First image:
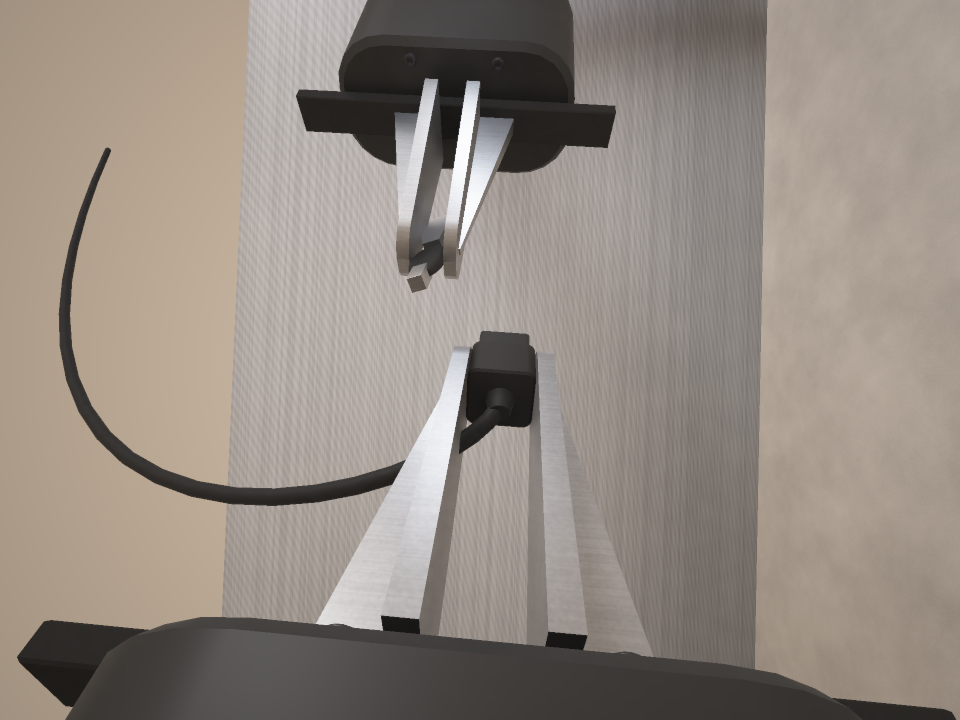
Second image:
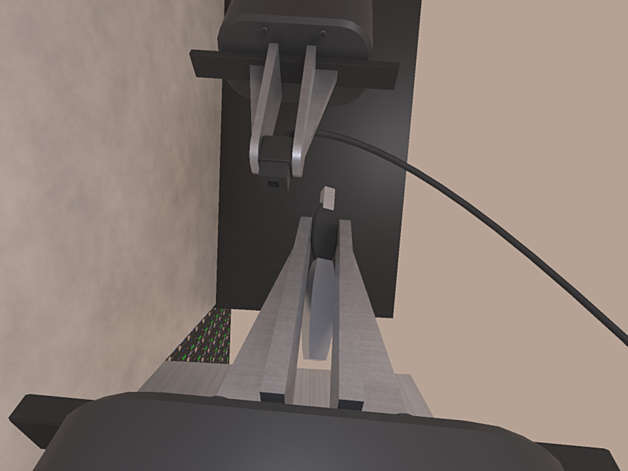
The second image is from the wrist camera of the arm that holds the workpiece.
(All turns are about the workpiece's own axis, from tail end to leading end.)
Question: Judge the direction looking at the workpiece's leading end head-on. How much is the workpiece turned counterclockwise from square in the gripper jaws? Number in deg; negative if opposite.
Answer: 20.3

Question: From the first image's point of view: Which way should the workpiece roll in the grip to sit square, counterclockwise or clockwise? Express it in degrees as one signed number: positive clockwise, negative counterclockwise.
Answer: 20.3

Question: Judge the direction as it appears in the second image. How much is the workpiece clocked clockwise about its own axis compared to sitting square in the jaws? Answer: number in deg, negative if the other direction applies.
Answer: 20.3

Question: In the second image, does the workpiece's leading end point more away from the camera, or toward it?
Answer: Away
